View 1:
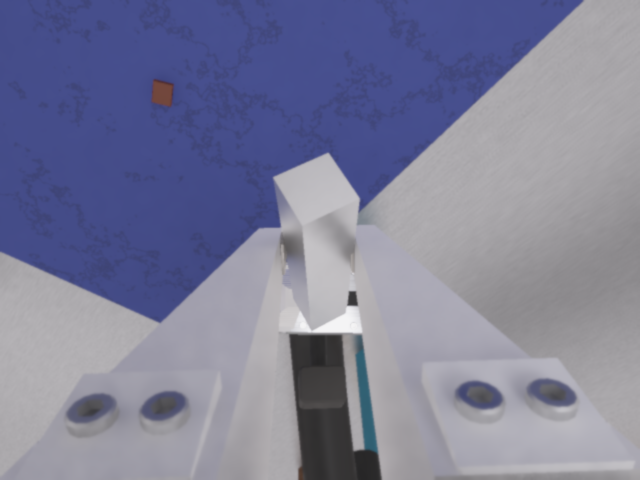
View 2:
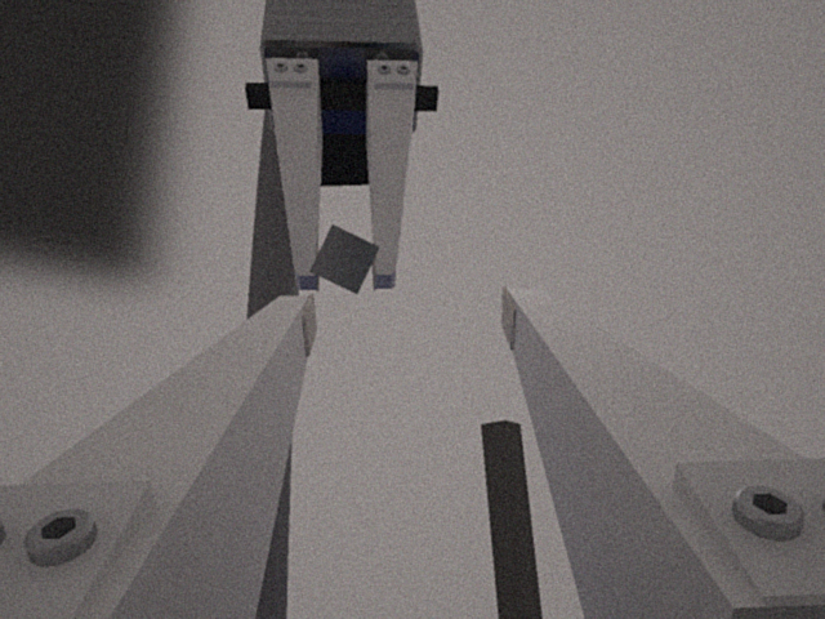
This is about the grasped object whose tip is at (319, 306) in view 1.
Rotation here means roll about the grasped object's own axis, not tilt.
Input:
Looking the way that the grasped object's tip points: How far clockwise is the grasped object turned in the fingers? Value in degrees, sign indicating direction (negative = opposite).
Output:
-26.6
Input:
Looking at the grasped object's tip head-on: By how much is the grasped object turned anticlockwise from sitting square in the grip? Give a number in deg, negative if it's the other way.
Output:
-26.6
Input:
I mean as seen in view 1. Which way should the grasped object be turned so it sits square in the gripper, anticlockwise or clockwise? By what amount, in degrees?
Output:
26.6° clockwise
